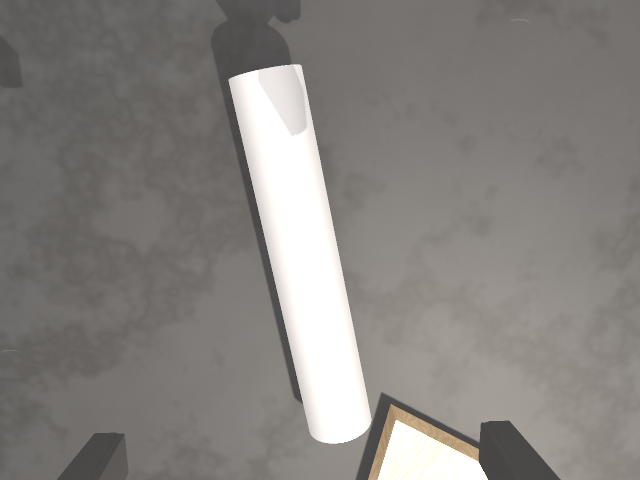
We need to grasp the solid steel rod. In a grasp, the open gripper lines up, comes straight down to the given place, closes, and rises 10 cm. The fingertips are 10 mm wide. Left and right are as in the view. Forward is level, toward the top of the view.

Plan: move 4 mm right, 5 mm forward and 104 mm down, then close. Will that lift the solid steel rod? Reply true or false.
false

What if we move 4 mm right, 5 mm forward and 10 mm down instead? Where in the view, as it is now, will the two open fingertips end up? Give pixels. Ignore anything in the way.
(155, 410) and (482, 401)

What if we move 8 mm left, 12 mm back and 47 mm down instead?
(155, 393) and (402, 386)
